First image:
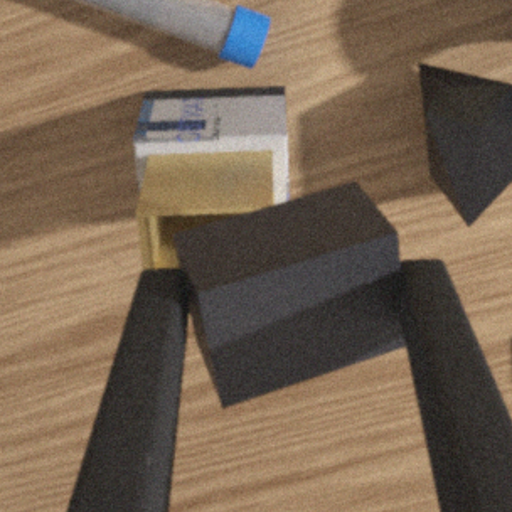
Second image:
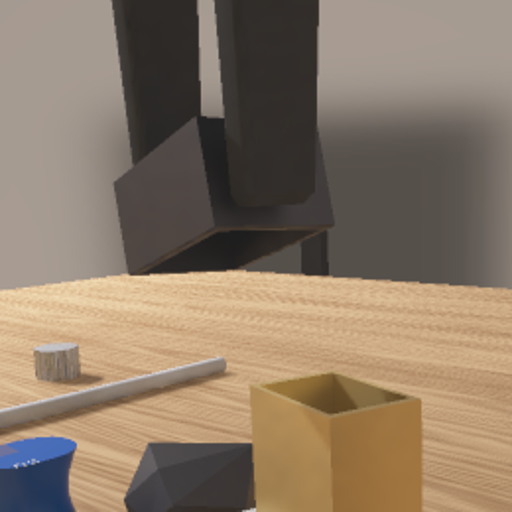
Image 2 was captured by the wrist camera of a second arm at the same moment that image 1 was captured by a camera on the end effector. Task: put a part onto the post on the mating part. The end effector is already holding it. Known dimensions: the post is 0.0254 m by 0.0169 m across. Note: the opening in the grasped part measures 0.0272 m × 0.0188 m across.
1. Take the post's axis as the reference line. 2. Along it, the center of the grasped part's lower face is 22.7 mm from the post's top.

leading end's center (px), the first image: (274, 262)
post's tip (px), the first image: (207, 248)
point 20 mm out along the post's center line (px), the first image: (202, 312)
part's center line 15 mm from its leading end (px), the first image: (305, 316)
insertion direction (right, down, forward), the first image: [-0.02, -0.45, 0.89]
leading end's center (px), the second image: (227, 252)
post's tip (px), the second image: (331, 391)
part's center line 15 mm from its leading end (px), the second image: (212, 163)
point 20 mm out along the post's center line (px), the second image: (327, 268)
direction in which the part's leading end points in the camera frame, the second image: [0.17, 0.98, -0.07]
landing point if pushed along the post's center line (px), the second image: (235, 387)
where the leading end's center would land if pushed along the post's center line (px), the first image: (272, 193)

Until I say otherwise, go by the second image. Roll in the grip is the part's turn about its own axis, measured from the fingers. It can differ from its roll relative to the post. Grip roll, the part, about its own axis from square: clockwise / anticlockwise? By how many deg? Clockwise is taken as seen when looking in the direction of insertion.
anticlockwise, 6°

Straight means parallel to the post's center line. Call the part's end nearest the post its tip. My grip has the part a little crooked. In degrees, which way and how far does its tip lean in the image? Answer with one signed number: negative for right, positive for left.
-7°

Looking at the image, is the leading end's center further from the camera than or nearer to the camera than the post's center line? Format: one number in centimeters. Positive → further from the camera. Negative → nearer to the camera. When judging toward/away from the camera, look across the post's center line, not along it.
0.56

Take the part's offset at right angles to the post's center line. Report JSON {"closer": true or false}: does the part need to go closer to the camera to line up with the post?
{"closer": true}

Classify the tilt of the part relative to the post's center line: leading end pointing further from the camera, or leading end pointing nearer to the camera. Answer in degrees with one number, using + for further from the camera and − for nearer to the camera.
-16

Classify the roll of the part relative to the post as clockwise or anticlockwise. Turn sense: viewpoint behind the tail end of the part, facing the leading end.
anticlockwise
